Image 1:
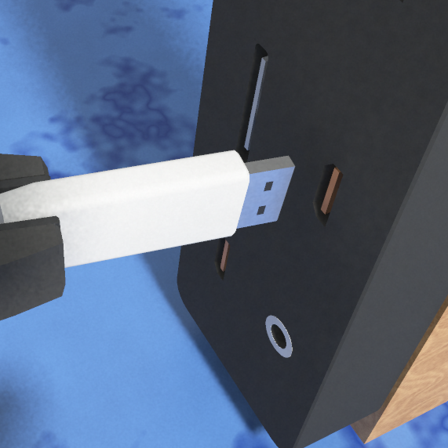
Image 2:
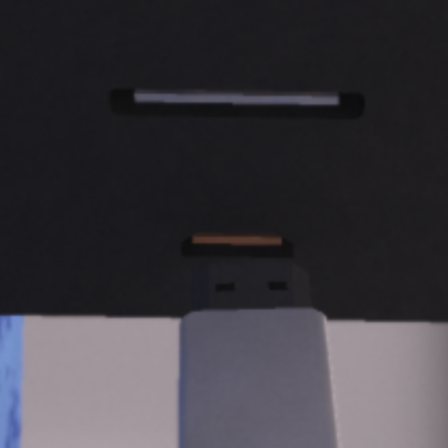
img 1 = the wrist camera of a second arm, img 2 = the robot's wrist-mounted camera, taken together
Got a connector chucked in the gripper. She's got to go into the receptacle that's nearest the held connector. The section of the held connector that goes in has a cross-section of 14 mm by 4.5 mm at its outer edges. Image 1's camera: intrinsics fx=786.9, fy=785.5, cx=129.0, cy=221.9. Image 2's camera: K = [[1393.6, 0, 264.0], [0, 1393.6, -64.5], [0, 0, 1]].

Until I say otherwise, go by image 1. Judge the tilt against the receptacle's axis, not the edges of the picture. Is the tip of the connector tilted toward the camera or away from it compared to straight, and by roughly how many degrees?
Toward the camera, 3°

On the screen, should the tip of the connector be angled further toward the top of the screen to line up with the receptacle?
Yes

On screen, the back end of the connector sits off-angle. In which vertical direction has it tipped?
Up

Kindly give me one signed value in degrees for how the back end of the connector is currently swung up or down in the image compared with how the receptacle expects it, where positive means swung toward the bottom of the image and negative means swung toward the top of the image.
-10°

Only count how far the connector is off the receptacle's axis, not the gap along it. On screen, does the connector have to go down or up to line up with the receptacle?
Down
